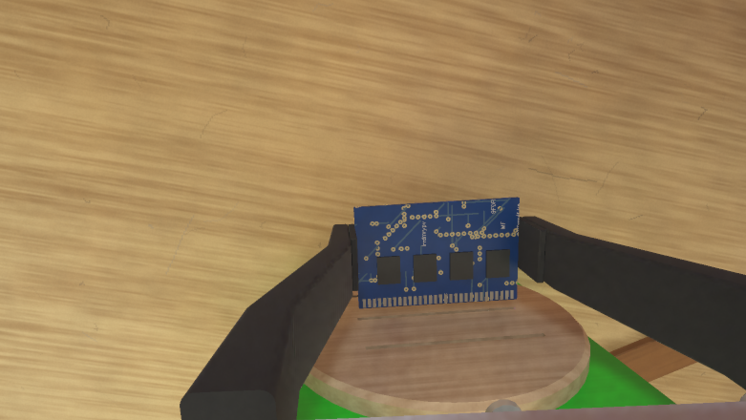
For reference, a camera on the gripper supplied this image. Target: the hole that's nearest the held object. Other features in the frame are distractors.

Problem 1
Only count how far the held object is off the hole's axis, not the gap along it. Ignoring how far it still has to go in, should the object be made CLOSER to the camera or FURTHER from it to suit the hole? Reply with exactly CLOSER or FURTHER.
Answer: CLOSER
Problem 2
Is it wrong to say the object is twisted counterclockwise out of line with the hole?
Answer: Yes
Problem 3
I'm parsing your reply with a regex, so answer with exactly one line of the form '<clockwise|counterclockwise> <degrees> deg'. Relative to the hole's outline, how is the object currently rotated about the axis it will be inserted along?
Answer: clockwise 4 deg
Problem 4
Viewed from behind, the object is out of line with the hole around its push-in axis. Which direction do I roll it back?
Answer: Counterclockwise
